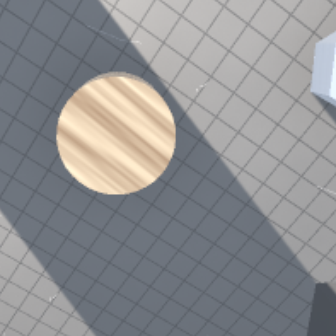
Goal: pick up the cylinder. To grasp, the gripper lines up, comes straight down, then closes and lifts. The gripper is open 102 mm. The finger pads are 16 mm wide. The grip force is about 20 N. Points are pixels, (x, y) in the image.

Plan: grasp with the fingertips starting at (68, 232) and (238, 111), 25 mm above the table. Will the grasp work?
No.
